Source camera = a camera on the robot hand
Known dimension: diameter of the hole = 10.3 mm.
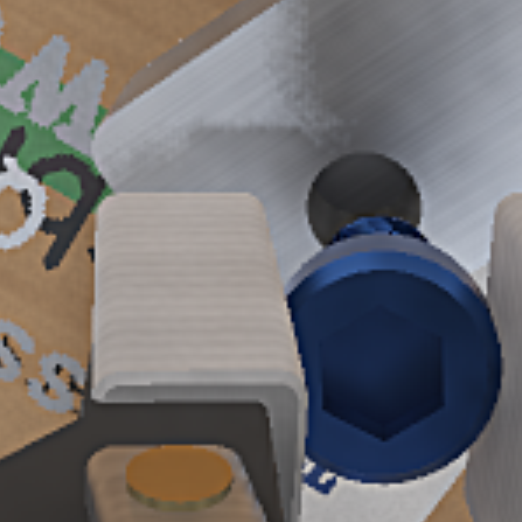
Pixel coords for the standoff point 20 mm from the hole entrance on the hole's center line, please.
(370, 278)

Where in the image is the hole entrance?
(364, 208)

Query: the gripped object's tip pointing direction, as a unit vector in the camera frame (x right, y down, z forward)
[0.23, -0.27, 0.93]

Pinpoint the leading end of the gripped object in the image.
(380, 272)

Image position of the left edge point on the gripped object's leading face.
(323, 277)

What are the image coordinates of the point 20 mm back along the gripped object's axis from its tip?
(381, 333)

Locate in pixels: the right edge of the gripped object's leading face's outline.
(438, 267)

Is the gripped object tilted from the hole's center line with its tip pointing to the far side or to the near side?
far side

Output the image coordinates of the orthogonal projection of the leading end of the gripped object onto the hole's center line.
(367, 240)

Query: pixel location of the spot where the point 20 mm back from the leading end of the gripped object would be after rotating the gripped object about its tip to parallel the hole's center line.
(389, 359)

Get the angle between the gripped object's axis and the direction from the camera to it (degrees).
12

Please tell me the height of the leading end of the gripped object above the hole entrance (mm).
10.1

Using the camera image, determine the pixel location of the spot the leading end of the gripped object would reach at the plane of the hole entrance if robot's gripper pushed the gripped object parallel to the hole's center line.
(377, 238)

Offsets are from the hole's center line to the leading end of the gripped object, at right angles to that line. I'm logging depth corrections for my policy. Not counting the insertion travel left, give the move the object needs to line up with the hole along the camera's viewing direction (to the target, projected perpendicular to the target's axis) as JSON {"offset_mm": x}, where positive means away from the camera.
{"offset_mm": -2.8}

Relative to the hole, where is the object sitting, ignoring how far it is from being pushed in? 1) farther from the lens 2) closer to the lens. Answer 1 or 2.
1

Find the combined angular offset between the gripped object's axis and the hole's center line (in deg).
6
